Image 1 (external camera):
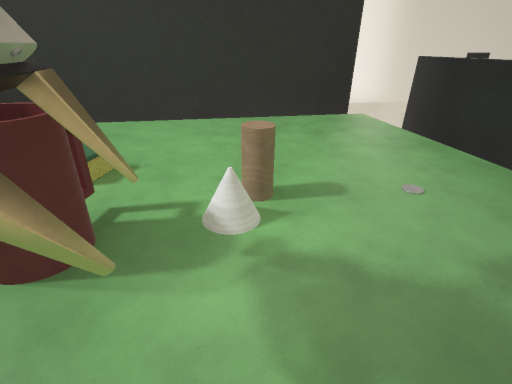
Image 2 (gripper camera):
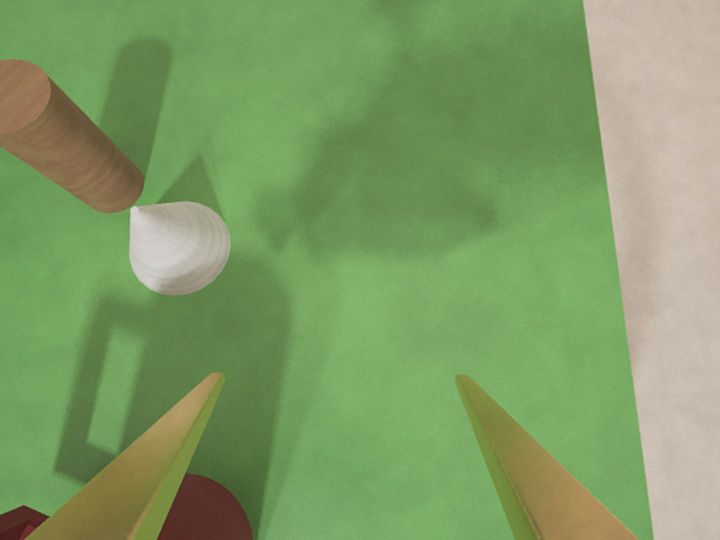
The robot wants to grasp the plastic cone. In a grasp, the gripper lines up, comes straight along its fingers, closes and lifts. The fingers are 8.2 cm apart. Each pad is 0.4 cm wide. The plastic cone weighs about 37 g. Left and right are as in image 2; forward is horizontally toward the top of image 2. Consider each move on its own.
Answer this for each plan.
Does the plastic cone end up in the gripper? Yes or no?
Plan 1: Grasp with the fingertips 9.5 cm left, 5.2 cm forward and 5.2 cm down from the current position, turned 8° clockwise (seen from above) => No
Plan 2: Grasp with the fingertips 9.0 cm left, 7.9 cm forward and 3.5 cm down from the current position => No
